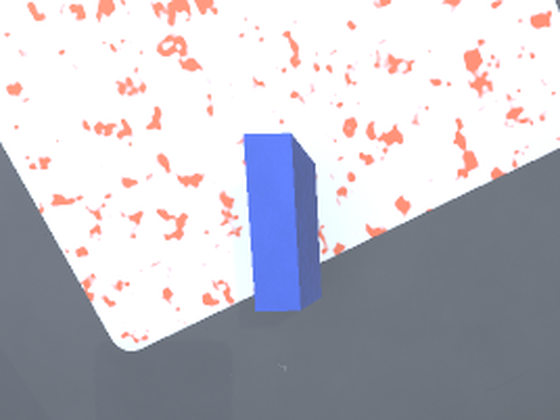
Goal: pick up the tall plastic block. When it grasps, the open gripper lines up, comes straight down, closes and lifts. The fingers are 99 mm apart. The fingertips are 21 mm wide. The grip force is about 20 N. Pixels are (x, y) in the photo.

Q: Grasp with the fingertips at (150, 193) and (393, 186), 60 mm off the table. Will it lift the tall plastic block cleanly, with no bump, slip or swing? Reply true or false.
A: true
